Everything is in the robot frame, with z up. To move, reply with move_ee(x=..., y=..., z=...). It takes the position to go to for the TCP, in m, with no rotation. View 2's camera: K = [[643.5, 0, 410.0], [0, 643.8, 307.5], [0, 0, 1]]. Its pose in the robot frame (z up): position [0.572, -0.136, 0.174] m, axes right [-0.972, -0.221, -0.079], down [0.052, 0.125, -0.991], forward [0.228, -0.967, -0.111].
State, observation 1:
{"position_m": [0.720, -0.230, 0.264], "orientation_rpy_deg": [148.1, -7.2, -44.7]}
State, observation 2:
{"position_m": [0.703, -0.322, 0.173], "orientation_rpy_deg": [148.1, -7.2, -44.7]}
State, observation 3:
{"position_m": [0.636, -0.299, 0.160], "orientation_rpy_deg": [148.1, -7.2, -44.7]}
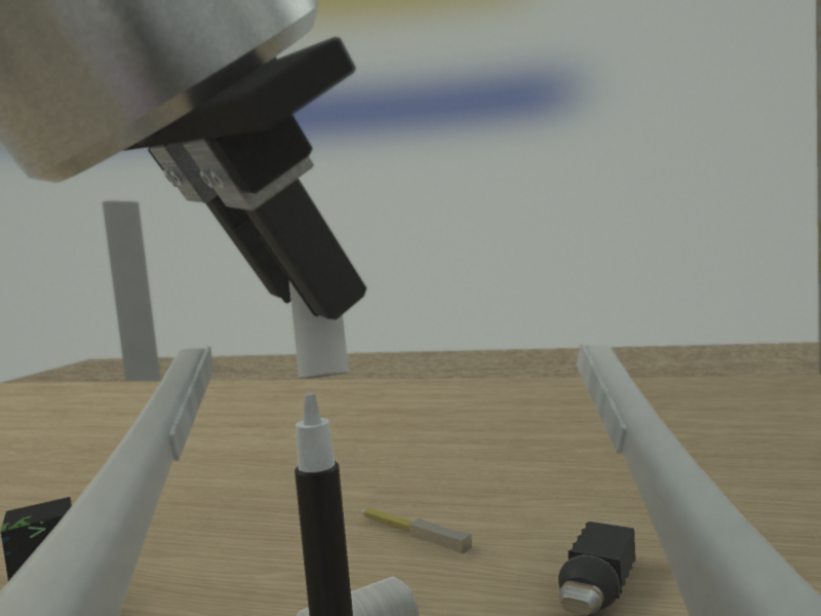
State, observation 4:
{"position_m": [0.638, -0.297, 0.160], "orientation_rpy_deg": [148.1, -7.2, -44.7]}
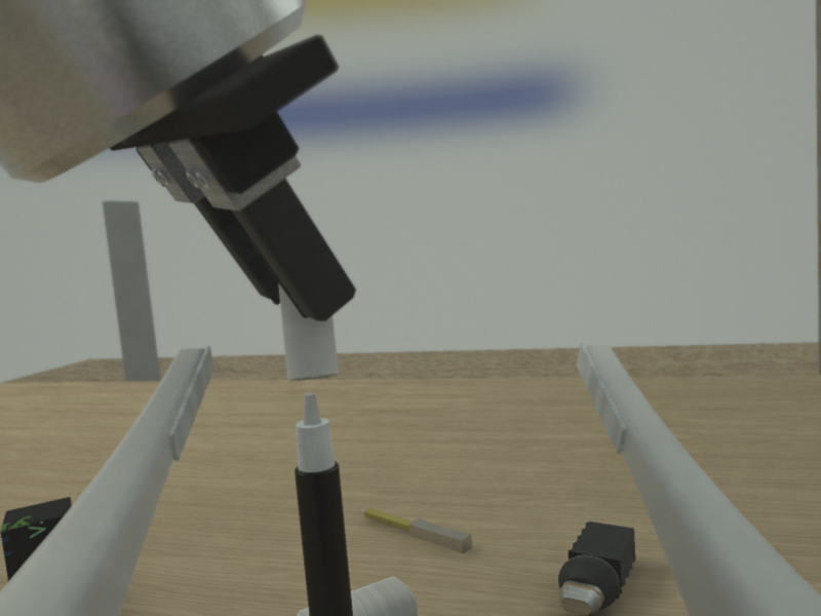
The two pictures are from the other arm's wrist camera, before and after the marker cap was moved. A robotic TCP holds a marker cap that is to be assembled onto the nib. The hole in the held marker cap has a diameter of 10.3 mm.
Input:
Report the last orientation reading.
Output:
[148.1, -7.2, -44.7]
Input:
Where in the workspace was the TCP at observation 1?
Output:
[0.720, -0.230, 0.264]
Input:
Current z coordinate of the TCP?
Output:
0.160 m
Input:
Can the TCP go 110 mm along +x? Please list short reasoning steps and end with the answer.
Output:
Now at [0.638, -0.297, 0.160]
Move by [0.110, 0.000, 0.000]
x: 0.638 + 0.110 = 0.748
y: -0.297 + 0.000 = -0.297
z: 0.160 + 0.000 = 0.160
Answer: move_ee(x=0.748, y=-0.297, z=0.160)
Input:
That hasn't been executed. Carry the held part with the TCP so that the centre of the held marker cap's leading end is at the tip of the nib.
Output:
move_ee(x=0.641, y=-0.300, z=0.155)
